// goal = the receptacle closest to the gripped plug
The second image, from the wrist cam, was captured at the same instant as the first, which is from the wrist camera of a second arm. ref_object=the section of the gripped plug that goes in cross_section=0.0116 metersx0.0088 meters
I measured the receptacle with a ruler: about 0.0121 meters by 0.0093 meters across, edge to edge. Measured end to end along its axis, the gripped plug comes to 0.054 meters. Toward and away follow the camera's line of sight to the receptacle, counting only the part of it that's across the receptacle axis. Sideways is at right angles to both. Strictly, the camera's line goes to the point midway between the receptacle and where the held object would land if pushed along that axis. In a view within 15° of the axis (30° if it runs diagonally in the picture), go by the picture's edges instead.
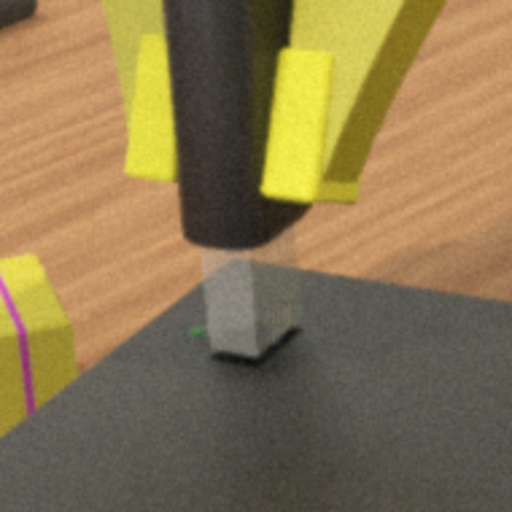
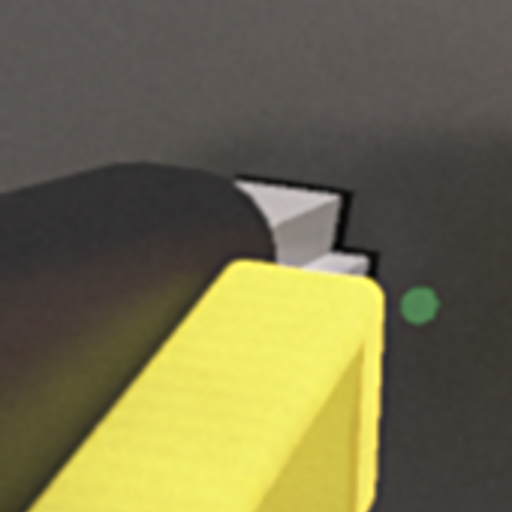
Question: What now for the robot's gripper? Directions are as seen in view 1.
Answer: It's lined up and straight, so slide it straight in.
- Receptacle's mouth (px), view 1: (257, 343)
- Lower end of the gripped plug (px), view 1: (256, 334)
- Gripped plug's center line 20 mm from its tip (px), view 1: (245, 184)
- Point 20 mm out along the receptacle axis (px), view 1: (245, 194)
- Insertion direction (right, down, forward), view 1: [0.08, 0.92, 0.37]
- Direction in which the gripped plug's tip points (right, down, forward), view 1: [0.08, 0.92, 0.37]
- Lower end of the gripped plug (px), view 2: (266, 288)
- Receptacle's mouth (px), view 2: (276, 284)
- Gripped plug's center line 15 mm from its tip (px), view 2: (142, 354)
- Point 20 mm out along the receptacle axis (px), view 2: (104, 376)
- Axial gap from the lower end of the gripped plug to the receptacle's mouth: 1 mm
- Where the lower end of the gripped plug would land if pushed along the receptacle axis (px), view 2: (275, 283)
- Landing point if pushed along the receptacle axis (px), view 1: (257, 344)
